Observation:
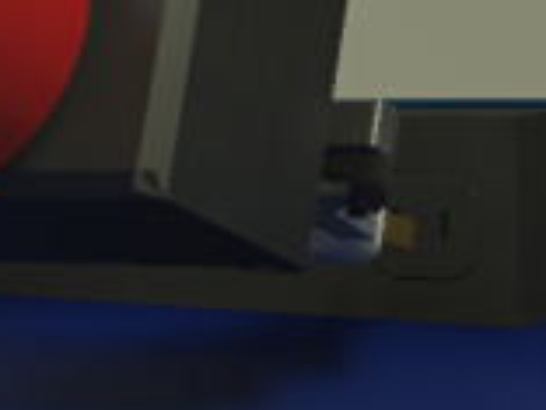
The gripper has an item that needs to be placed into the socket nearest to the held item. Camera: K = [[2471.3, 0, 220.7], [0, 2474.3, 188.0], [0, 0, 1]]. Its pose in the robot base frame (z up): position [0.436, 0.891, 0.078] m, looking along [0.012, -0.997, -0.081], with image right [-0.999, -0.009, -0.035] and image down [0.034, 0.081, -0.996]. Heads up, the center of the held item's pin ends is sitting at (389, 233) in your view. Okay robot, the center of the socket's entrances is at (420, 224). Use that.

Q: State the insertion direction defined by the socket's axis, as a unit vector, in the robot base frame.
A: [-0.60, -0.80, 0.00]

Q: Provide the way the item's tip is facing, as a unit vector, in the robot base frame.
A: [-0.64, -0.72, -0.25]

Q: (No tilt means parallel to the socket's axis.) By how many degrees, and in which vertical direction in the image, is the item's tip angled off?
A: 15° down

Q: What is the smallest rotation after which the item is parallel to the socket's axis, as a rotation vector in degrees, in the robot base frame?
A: [-11, 9, 5]

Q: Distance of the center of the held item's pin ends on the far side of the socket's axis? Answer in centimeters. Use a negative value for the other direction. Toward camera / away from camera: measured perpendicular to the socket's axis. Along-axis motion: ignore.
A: 0.0
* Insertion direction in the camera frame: [0.61, -0.09, 0.79]
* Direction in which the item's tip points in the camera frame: [0.66, 0.16, 0.73]
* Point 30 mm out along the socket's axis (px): (344, 238)
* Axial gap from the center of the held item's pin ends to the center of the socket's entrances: 1.3 cm
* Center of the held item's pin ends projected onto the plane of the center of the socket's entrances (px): (421, 227)
